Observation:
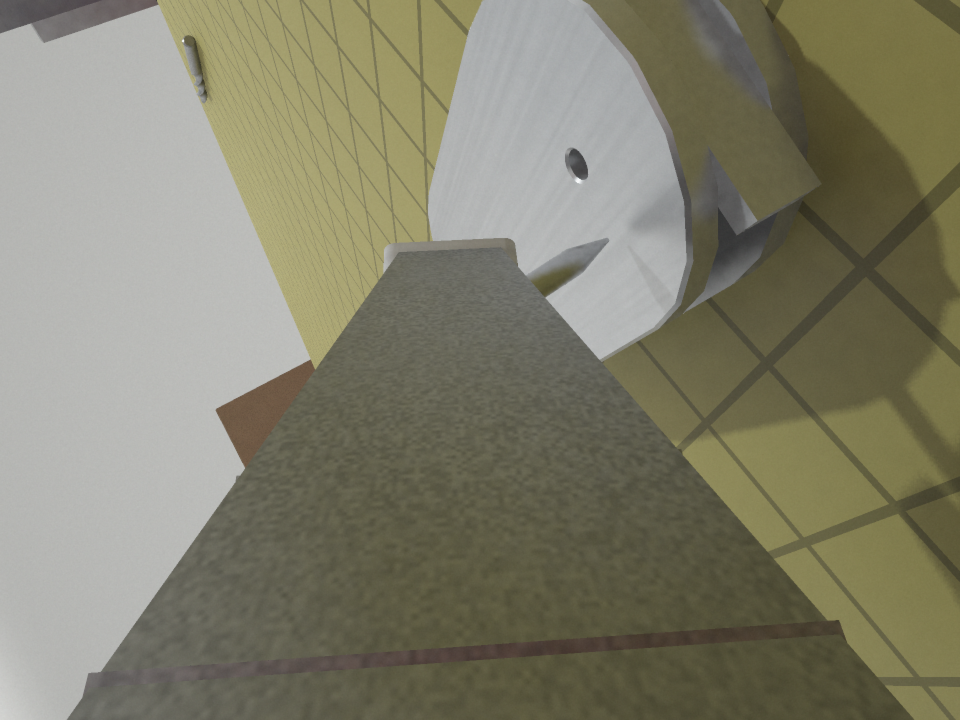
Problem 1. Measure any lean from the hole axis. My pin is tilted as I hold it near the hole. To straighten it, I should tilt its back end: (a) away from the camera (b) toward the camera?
b
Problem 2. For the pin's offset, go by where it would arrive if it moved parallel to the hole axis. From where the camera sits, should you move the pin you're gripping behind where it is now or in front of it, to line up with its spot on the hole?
Behind
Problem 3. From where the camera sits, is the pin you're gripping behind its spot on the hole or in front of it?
In front
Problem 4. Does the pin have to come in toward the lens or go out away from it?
out
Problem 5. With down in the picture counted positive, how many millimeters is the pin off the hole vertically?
7.9 mm
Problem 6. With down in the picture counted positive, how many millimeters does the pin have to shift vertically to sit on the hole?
-7.9 mm
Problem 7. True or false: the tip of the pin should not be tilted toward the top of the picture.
True
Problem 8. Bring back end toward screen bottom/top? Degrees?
Toward screen top, 5°
